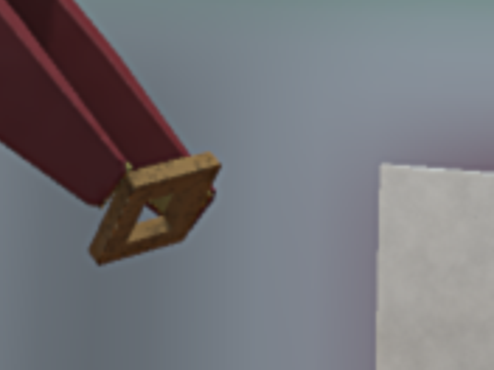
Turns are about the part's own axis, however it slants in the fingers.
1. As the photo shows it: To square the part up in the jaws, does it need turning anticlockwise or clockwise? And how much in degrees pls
Clockwise, 29 degrees
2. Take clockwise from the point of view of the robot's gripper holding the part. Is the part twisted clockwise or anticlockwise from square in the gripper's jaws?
Clockwise
